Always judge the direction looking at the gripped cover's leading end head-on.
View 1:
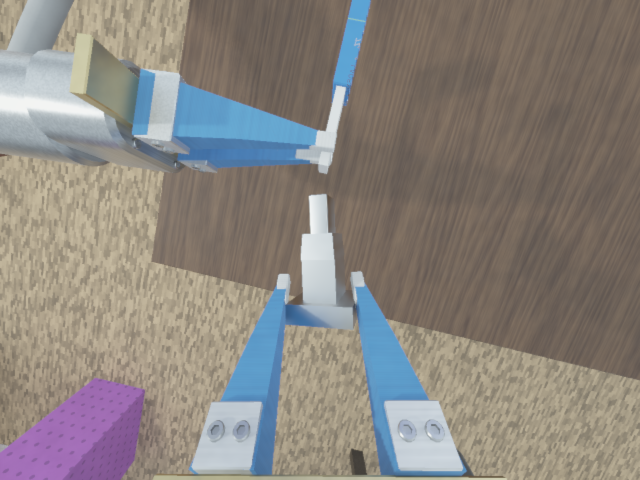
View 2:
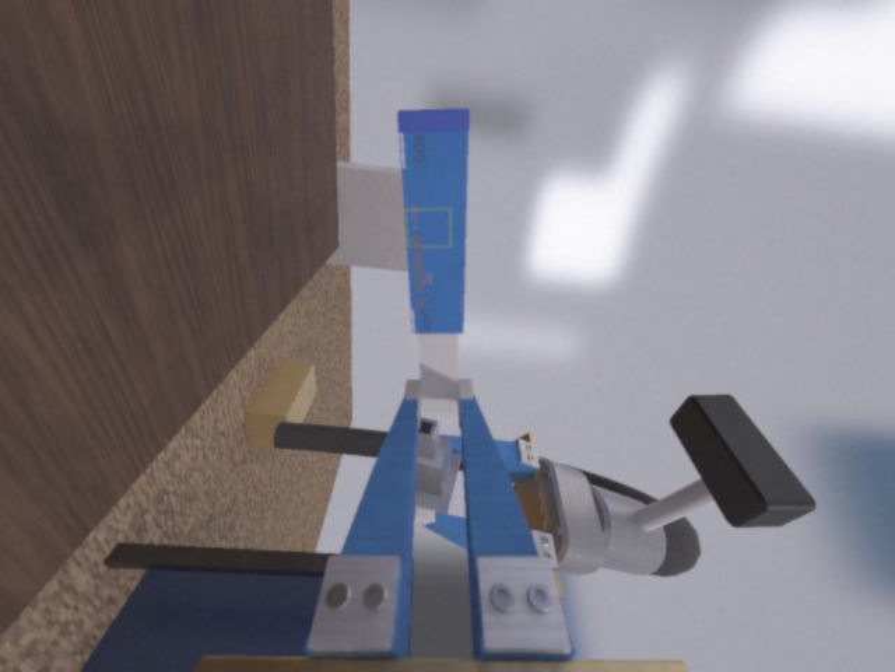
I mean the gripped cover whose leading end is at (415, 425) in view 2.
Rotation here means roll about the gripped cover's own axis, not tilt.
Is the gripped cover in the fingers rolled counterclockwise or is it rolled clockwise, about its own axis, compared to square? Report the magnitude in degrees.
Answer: Clockwise, 15°
